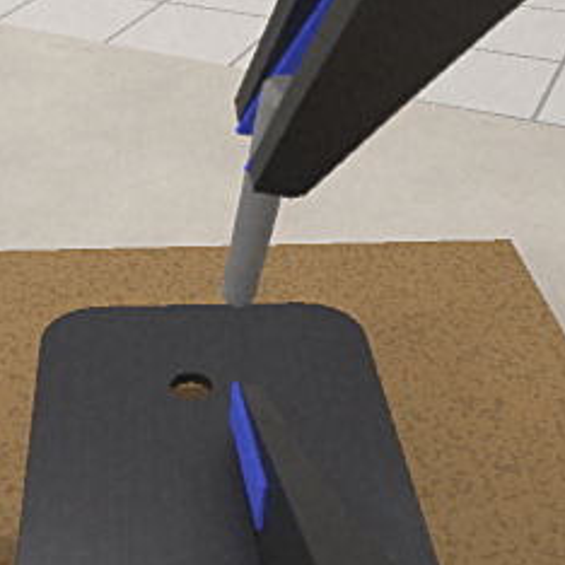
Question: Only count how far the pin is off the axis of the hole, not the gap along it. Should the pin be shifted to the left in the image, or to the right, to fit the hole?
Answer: It should be shifted to the left.

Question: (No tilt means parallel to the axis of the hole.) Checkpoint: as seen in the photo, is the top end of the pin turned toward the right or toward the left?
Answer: right

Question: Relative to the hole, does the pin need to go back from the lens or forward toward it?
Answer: Forward toward the lens, 1 mm.

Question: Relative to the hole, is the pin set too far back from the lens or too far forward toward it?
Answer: Too far back from the lens, 1 mm.

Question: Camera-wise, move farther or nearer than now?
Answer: Nearer

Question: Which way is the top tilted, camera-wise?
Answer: Toward the camera.
